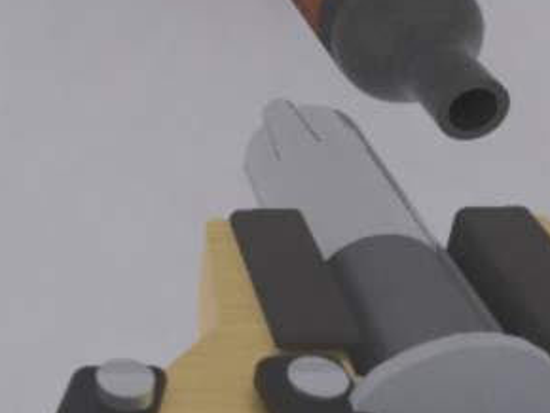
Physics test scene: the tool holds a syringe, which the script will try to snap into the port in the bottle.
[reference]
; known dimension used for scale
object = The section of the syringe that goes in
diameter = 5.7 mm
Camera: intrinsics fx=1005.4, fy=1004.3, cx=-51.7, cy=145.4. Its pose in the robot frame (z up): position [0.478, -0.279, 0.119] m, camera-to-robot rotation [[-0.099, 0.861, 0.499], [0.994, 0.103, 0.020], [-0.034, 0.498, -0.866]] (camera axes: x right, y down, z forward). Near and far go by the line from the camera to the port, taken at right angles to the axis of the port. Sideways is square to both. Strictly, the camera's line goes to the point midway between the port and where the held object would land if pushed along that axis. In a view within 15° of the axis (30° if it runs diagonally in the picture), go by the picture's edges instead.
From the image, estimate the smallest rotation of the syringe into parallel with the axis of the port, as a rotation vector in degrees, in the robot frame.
[-1, 3, 0]

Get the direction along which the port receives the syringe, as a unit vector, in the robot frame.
[0.00, 0.00, -1.00]

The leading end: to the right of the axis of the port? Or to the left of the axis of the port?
left

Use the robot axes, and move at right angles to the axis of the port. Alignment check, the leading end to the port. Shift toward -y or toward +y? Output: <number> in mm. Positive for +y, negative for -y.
28

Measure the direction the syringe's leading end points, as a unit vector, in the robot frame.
[0.05, 0.02, -1.00]

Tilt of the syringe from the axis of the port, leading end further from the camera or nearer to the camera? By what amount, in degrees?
3° further

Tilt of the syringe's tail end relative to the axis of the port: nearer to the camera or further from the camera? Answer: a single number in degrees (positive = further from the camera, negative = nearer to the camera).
-3

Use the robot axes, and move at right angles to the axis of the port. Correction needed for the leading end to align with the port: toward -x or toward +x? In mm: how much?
2 mm -x

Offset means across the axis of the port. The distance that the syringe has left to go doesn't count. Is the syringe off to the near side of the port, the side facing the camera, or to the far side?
near

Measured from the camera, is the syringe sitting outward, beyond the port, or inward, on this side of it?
Inward
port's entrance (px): [473, 109]
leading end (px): [278, 113]
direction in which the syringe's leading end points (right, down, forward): [0.05, -0.45, 0.89]
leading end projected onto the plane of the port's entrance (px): [273, 103]
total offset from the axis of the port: 28 mm
